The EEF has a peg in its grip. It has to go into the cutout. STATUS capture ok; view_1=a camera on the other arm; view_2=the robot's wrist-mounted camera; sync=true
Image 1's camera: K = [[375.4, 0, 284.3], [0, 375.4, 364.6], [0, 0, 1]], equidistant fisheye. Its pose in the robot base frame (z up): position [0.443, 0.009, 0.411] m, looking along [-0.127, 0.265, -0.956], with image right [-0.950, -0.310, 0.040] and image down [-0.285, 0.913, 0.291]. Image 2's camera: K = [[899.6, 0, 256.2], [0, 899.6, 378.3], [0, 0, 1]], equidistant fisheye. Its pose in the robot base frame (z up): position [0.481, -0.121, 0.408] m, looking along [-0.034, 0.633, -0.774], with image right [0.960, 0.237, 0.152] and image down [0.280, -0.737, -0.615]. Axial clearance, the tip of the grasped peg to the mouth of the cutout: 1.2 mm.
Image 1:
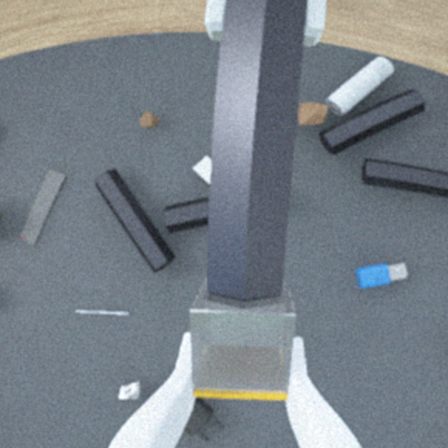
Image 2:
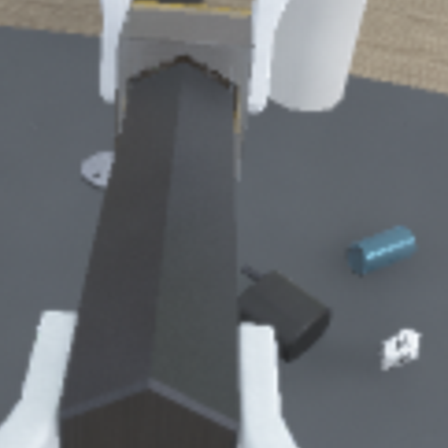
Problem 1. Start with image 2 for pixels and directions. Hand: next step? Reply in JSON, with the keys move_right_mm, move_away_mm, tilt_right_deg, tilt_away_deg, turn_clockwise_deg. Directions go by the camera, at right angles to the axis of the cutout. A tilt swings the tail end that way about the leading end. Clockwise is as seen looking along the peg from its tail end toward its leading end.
{"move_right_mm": 0.0, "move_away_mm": 0.0, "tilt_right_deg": 0, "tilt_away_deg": 0, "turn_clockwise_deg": 0}
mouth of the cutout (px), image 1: [244, 293]
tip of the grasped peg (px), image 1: [245, 289]
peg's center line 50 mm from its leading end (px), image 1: [256, 105]
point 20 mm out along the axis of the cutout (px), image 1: [248, 221]
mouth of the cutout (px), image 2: [180, 111]
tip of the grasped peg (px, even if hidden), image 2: [180, 113]
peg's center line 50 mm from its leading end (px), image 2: [165, 249]
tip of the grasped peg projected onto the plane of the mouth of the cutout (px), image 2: [180, 111]
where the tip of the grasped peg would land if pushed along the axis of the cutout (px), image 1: [244, 293]
